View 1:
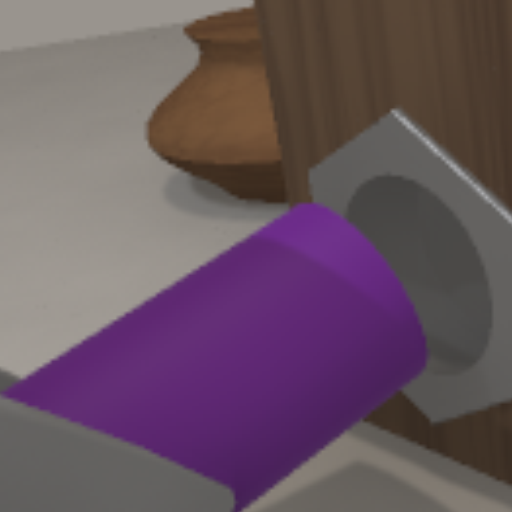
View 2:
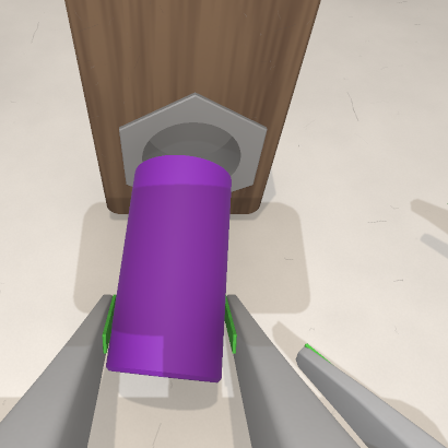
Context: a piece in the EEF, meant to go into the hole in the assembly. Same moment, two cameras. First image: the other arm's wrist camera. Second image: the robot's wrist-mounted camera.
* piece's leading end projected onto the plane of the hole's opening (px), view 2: (182, 159)
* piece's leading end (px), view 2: (182, 179)
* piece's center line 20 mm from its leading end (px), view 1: (262, 358)
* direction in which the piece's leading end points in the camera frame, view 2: [0.10, -0.92, 0.37]
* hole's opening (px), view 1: (414, 277)
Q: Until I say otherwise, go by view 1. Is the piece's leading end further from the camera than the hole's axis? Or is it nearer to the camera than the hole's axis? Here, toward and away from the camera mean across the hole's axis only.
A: further
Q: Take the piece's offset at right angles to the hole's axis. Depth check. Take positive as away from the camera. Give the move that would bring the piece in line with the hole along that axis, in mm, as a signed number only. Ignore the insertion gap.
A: -2.8
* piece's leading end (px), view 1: (356, 292)
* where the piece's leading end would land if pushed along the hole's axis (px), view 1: (400, 271)
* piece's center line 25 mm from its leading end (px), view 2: (176, 244)
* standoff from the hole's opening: 10.3 mm
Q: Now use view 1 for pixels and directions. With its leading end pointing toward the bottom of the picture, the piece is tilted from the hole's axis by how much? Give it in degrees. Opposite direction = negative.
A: -9
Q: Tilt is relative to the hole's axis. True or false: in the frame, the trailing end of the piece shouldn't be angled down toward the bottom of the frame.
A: True
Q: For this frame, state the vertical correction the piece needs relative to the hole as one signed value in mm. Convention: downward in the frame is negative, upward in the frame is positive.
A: -2.0 mm
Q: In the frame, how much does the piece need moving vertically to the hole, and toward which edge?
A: 2.0 mm, toward the bottom edge
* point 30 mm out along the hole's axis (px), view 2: (193, 224)
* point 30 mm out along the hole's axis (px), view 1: (277, 343)
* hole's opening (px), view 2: (191, 159)
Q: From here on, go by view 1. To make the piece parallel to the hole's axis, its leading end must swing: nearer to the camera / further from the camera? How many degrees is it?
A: 12° further
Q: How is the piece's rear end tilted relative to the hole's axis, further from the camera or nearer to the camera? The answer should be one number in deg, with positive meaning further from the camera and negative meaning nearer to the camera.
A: 12
